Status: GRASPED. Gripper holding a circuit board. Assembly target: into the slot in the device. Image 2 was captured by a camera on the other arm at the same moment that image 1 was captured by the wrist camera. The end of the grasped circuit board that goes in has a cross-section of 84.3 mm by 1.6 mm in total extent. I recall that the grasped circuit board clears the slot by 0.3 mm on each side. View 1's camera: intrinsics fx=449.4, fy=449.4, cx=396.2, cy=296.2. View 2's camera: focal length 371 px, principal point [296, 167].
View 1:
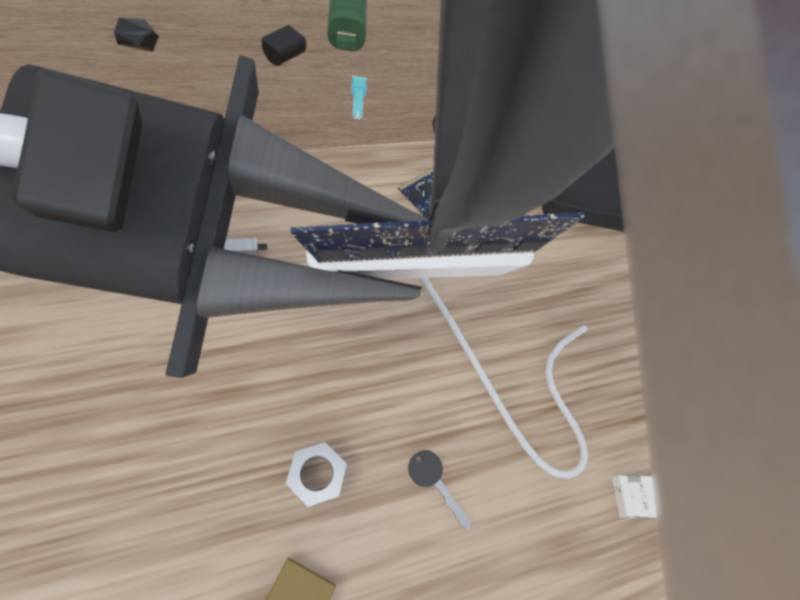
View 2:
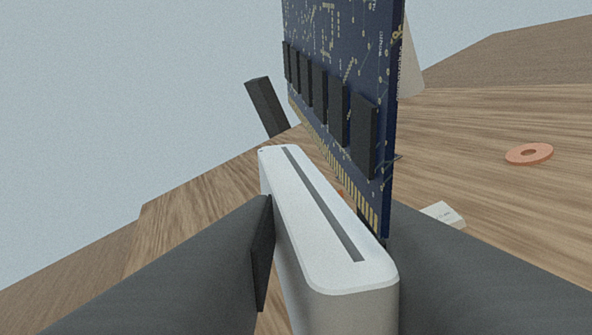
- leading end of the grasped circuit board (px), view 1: [426, 256]
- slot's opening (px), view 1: [428, 253]
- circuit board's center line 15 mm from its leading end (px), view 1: [429, 247]
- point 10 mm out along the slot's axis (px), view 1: [433, 248]
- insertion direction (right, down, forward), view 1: [-0.15, 0.09, 0.98]
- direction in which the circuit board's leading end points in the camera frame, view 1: [0.00, 0.12, 0.99]
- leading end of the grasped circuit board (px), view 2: [319, 146]
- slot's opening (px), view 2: [307, 182]
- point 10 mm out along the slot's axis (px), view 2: [305, 148]
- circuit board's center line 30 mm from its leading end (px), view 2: [316, 27]
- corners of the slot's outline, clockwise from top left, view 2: [281, 147], [286, 147], [362, 256], [351, 258]
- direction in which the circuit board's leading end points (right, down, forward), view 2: [0.06, 0.89, 0.45]
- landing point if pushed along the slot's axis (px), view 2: [321, 185]
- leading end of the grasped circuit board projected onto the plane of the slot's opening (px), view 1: [420, 261]
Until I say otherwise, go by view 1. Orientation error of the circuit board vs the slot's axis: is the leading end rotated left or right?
right
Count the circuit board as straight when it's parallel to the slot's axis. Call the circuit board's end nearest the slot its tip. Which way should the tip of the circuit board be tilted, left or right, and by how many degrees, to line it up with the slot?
Left, 8 degrees
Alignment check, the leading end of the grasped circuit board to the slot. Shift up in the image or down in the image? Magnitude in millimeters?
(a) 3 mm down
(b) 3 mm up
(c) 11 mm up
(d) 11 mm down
b
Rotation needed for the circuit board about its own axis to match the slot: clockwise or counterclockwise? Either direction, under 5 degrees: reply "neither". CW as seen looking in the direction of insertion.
neither
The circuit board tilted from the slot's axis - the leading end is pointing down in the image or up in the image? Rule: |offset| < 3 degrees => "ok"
ok
